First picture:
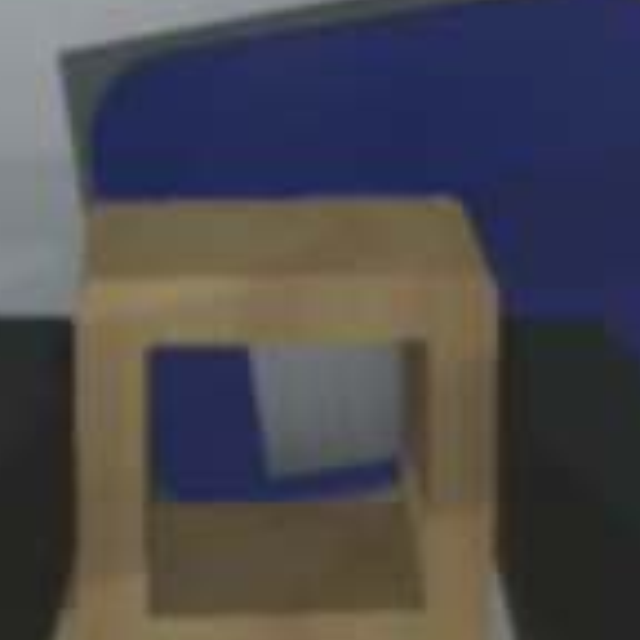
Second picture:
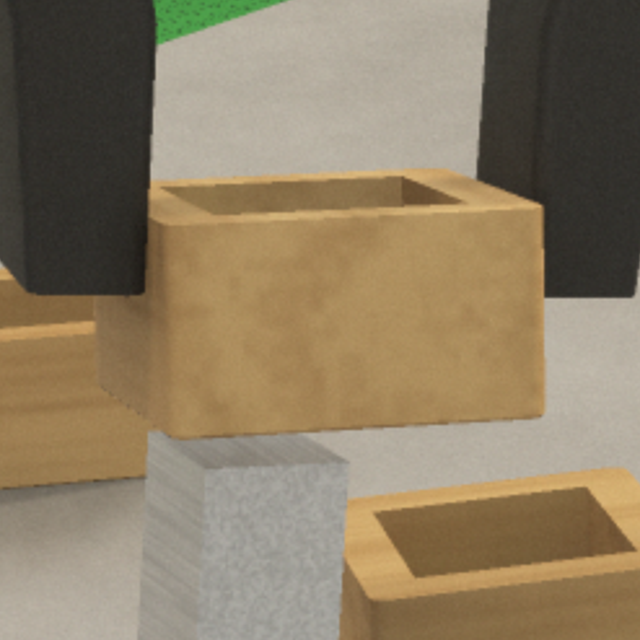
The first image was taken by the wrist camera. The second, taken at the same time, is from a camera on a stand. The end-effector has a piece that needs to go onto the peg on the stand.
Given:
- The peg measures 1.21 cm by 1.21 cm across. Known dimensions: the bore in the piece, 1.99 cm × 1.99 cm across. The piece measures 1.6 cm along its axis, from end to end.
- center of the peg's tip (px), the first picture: (332, 391)
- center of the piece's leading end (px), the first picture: (275, 380)
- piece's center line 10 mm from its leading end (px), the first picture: (282, 439)
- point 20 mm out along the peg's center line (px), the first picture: (339, 491)
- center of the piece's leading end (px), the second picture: (315, 401)
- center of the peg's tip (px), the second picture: (248, 446)
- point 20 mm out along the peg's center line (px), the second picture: (262, 196)
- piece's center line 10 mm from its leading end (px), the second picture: (312, 273)
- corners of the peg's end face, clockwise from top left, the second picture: (148, 431), (288, 424), (349, 462), (205, 469)
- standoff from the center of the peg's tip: 4.3 mm
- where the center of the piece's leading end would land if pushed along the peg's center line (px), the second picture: (312, 453)
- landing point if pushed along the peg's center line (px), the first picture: (275, 362)

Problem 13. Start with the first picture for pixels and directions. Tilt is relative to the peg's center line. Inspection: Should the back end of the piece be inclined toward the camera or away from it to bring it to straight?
The back end should be inclined 5° toward the camera.

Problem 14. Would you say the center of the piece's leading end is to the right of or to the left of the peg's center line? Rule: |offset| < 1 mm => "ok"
left

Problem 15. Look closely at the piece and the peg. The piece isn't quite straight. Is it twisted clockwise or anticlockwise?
clockwise

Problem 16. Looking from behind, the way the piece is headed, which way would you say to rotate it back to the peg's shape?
Counterclockwise.

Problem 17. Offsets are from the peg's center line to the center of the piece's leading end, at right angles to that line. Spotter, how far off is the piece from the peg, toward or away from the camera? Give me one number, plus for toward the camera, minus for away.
+2.5 mm
